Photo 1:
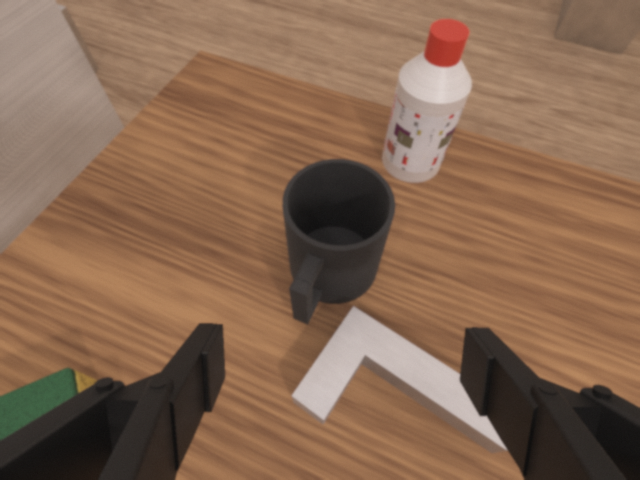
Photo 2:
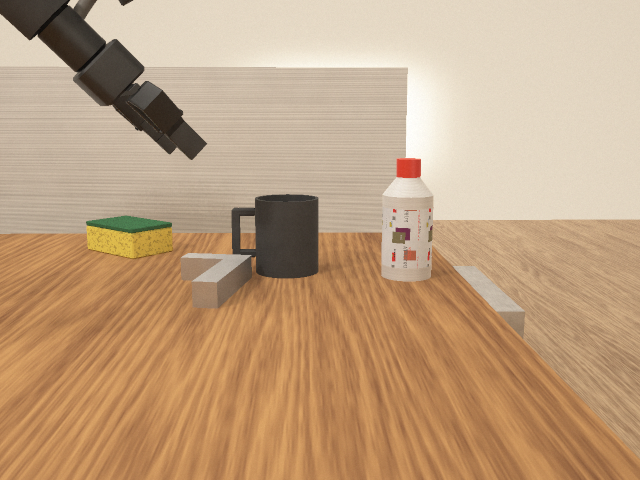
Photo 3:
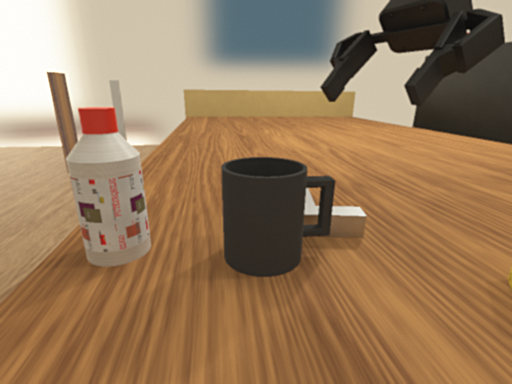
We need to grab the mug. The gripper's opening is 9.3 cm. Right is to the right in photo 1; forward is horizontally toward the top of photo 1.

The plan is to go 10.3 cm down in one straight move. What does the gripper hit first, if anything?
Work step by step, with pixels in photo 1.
Path of the gripper's tip: (343, 352) to (333, 397)
Height above the table: 14.9 cm to 4.7 cm
Nothing is in the way.
Answer: Nothing
